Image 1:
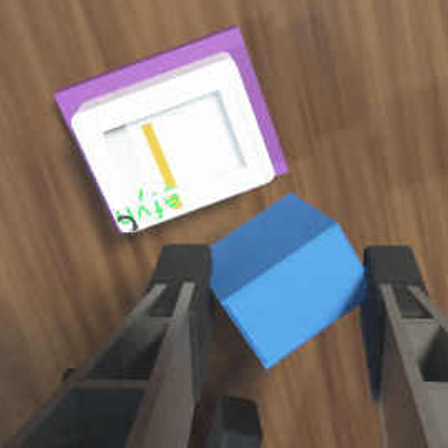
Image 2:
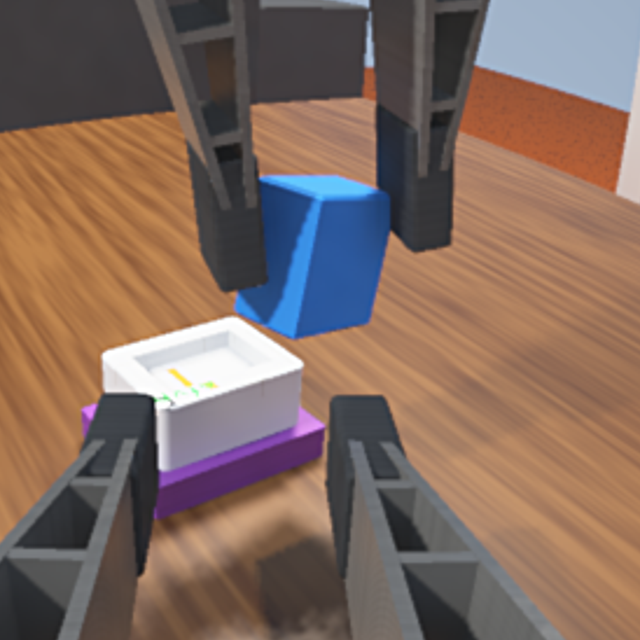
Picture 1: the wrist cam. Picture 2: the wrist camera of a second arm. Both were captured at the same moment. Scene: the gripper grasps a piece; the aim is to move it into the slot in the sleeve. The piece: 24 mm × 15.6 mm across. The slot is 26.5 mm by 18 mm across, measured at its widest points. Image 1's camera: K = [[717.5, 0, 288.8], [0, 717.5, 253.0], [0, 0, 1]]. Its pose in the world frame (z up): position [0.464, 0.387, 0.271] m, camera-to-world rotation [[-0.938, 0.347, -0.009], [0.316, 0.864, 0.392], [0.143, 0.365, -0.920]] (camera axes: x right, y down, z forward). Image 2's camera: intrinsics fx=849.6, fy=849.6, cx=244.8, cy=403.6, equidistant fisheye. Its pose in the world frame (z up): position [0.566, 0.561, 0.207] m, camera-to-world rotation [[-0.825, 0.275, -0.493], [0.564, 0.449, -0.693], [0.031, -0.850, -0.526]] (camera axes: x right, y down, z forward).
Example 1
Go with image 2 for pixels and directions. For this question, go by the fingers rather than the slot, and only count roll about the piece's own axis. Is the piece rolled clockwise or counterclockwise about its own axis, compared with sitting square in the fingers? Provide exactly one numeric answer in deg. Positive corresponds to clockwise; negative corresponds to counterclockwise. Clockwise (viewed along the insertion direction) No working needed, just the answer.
-31
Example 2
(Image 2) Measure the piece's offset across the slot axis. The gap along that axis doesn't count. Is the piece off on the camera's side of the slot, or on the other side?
the camera's side
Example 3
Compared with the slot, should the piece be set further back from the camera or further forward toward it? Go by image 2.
Further back
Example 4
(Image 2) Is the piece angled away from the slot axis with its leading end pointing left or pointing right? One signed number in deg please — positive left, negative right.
8
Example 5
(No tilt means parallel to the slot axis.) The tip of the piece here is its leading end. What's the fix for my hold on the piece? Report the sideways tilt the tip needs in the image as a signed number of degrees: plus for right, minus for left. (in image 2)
8°
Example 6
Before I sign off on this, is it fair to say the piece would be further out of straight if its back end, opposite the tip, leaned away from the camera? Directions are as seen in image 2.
Yes
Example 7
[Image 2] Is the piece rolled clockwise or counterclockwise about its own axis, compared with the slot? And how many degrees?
11° counterclockwise
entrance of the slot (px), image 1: (176, 150)
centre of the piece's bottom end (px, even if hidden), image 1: (260, 254)
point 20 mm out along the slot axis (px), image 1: (176, 174)
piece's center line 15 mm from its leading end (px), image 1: (281, 276)
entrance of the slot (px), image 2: (201, 358)
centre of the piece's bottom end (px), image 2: (303, 320)
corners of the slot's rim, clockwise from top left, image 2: (130, 356), (229, 329), (274, 360), (170, 392)
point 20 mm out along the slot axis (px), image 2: (202, 275)
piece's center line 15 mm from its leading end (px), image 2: (317, 248)
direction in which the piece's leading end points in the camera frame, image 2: [-0.17, 0.90, 0.41]
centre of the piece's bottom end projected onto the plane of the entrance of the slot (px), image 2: (297, 392)
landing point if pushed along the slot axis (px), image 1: (252, 227)
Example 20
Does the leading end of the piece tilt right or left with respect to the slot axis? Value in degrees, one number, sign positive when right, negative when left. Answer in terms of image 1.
-10
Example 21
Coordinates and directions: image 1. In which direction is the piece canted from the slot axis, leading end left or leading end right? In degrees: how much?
10° left
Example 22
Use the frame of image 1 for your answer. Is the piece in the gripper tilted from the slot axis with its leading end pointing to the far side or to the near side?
far side
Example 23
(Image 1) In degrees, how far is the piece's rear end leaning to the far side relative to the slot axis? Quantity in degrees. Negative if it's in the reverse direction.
-3
